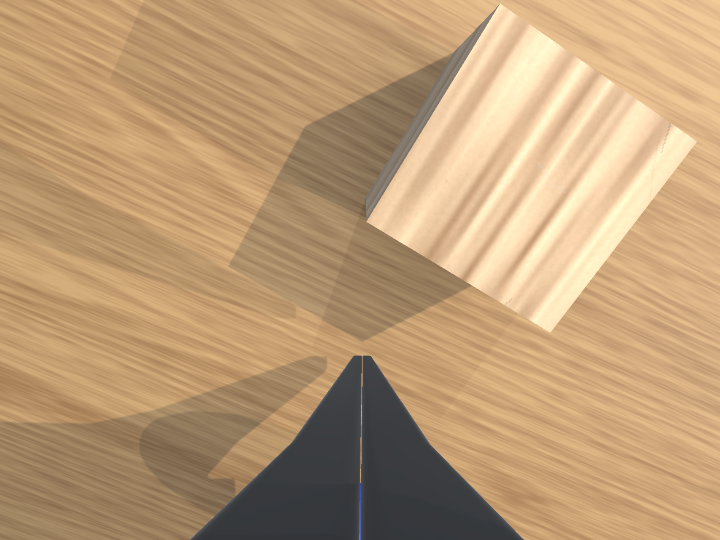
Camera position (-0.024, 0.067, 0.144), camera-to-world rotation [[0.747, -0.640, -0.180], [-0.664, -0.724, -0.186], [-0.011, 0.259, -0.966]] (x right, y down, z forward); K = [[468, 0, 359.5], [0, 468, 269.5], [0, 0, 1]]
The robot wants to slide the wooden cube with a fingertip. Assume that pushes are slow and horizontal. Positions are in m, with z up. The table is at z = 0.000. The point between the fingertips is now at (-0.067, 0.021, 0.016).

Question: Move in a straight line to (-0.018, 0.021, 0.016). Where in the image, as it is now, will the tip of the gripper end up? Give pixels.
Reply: (492, 256)

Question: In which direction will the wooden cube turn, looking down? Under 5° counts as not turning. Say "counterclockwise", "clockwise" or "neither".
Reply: counterclockwise
